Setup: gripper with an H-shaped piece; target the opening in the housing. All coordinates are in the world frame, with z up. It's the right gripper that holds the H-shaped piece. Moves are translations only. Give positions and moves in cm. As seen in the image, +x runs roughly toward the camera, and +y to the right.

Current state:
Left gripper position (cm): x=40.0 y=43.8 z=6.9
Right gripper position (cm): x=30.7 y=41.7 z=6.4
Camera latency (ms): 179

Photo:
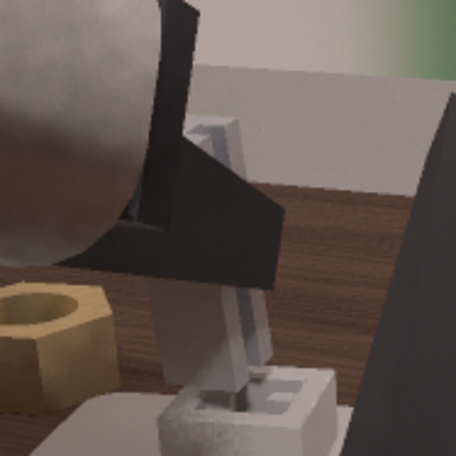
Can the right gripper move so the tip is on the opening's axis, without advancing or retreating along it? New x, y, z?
x=30.7 y=42.2 z=6.4

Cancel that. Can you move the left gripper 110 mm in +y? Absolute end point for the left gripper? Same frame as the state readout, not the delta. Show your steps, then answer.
Now at x=40.0 y=43.8 z=6.9
Move by x=0.0 y=11.0 z=0.0
x: 40.0 + 0.0 = 40.0
y: 43.8 + 11.0 = 54.8
z: 6.9 + 0.0 = 6.9
Answer: x=40.0 y=54.8 z=6.9

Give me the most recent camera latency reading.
179 ms
